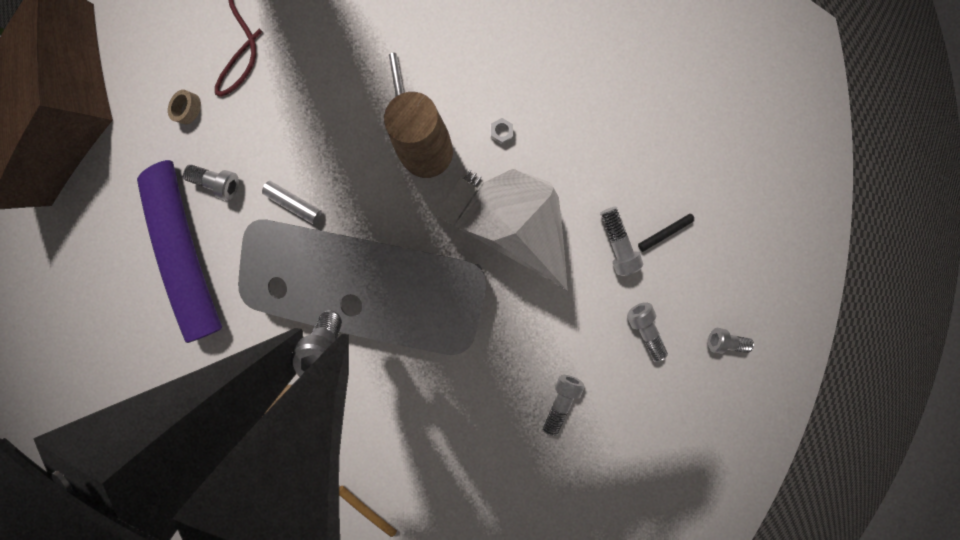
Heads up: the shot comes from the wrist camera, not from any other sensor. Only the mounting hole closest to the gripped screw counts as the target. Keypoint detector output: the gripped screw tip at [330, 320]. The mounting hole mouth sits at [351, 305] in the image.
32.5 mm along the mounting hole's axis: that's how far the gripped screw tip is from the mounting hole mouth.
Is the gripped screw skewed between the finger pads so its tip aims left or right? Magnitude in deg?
7 deg left
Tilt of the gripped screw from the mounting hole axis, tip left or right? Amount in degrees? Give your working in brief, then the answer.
Tip at [330, 320]
30 mm back along its center line: [317, 351]
If it were straight, that would be at [309, 341]
The difference has a component of 6.8 px right
At about 2.19 px/mm, that's 6.8 / 2.19 = 3.1 mm
Its back end leans asin(3.1 / 30) = 6° that way, so its tip points left
=> 6 deg left
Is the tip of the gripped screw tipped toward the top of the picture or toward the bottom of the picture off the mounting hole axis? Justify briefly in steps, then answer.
Tip at [330, 320]
30 mm back along its center line: [317, 351]
If it were straight, that would be at [309, 341]
The difference has a component of 11.2 px toward the bottom of the picture
At about 2.28 px/mm, that's 11.2 / 2.28 = 4.9 mm
Its back end leans asin(4.9 / 30) = 9° that way, so its tip points toward the top of the picture
=> up
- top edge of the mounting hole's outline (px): [350, 294]
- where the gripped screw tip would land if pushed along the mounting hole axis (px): [347, 304]
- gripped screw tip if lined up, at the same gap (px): [334, 321]
